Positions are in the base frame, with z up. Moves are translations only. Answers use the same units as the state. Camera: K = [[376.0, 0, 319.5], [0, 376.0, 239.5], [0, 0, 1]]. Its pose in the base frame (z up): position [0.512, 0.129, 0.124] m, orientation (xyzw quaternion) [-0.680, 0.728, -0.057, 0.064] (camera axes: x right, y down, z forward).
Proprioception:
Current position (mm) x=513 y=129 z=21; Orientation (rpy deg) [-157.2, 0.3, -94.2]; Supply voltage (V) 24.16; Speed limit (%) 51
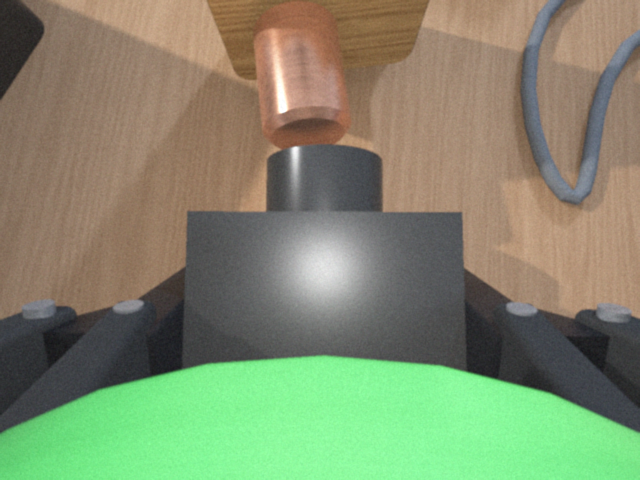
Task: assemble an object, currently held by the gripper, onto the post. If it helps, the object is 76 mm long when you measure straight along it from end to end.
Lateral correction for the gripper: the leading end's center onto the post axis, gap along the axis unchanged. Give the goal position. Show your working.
Now at x=513 y=129 z=21
Move by x=0 y=3 z=-2
x: 513 + 0 = 513
y: 129 + 3 = 132
z: 21 - 2 = 19
Final answer: x=513 y=132 z=19
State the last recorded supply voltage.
24.16 V
